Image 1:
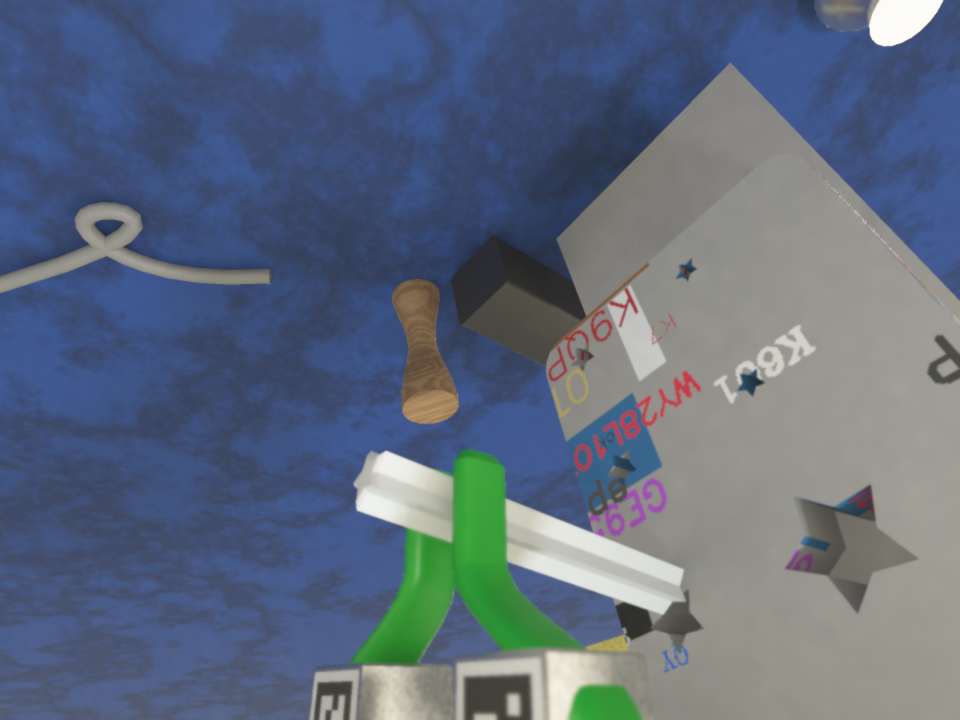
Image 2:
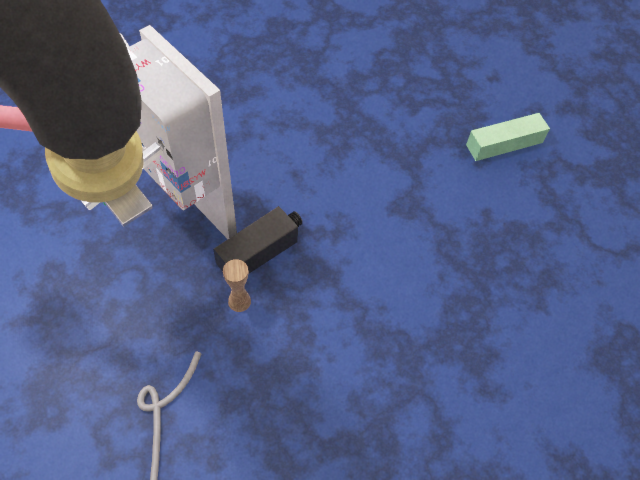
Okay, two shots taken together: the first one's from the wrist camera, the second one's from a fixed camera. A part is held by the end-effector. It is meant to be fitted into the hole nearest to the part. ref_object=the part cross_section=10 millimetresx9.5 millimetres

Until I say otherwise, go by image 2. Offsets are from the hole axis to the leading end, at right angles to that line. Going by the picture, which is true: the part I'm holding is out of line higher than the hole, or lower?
lower

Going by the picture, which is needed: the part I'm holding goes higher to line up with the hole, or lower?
higher

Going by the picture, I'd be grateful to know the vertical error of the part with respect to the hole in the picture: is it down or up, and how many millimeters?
Down, 1.9 mm

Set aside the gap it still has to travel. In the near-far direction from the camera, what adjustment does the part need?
Move it nearer the camera.

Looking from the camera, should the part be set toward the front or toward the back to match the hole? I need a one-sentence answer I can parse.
It should be set toward the front.

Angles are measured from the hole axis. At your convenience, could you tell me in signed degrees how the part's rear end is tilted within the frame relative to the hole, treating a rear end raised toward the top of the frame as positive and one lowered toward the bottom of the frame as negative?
-7°

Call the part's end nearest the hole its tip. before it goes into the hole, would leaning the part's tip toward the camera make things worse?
yes

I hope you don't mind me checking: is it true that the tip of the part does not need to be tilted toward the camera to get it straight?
Yes

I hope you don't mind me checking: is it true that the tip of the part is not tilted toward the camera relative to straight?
No
